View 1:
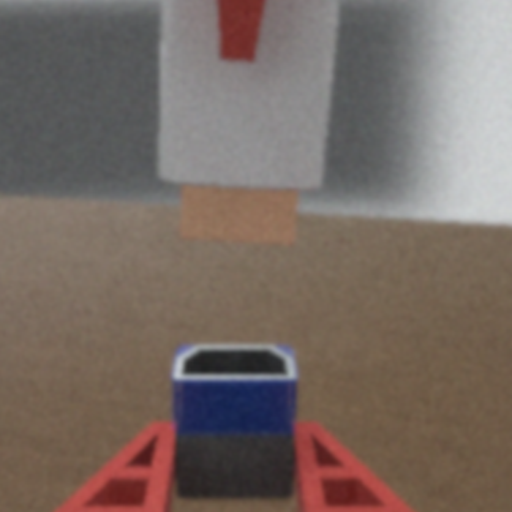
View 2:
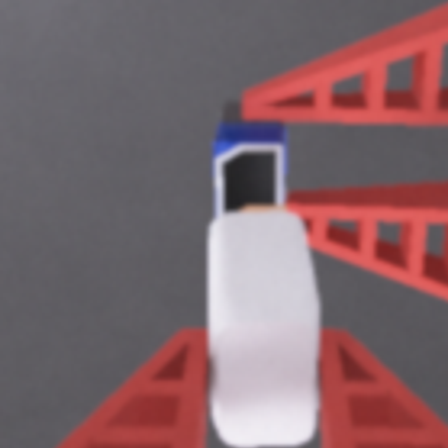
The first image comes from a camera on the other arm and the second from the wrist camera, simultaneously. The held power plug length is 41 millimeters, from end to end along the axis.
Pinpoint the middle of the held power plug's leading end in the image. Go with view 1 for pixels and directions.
(237, 230)
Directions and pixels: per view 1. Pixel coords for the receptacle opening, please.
(234, 361)
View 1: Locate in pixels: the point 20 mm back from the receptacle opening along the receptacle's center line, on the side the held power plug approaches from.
(234, 252)
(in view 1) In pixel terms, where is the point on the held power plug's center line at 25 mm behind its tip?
(245, 74)
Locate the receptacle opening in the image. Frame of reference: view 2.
(249, 189)
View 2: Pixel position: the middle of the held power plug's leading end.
(255, 248)
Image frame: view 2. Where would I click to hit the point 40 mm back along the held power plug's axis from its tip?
(266, 382)
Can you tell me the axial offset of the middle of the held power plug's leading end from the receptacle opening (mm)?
25 mm
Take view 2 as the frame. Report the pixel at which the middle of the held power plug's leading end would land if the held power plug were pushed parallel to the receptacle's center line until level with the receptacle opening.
(261, 187)
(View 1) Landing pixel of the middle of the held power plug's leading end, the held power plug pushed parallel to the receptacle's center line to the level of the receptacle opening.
(236, 368)
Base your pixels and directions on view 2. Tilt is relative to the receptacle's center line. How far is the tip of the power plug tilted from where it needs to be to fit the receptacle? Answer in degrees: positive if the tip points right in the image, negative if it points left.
-5°
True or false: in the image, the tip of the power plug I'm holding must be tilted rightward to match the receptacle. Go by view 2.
True
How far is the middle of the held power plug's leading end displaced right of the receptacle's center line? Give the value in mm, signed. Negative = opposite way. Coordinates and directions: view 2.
3
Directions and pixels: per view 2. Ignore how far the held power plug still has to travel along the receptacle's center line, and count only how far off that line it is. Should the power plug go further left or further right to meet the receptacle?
left
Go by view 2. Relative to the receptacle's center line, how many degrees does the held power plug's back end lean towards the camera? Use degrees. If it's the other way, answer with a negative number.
4
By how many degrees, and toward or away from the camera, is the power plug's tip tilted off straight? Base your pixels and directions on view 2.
4 degrees, away from the camera.
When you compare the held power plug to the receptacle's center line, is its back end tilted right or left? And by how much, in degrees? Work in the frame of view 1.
right, 3°
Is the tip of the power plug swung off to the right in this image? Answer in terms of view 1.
No.
